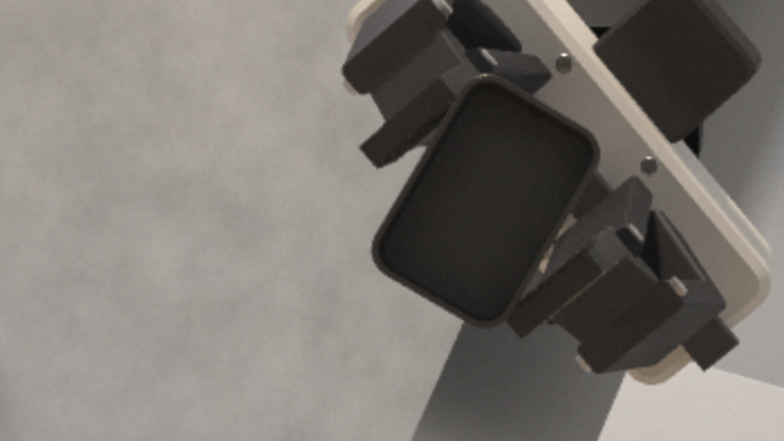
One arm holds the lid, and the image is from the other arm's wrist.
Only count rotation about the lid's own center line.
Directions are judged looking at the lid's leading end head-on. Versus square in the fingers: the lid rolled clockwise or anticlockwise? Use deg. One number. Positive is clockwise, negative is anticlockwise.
-20
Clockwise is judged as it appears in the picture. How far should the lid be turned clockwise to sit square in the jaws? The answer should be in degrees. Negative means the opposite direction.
20
